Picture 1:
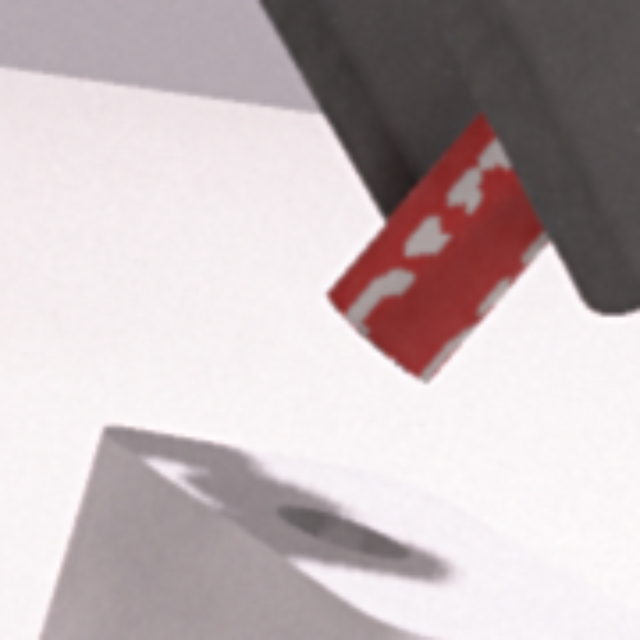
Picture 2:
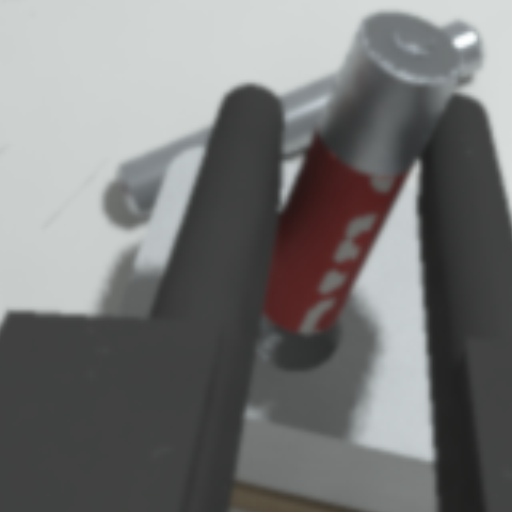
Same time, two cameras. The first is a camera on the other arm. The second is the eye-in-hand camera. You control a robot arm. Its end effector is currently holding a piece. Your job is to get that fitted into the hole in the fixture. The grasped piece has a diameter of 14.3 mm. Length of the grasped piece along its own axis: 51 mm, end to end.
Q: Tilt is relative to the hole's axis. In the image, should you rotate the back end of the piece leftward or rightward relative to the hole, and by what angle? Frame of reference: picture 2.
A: Leftward, 18°

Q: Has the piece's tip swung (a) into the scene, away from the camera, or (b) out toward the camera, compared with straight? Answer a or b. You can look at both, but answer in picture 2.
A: b

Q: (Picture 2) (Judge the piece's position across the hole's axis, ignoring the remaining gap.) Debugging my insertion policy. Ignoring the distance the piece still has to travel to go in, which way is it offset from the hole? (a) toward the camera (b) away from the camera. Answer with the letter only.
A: a

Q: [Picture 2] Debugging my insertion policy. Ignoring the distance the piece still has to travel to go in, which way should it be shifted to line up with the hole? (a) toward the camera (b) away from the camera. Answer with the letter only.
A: b
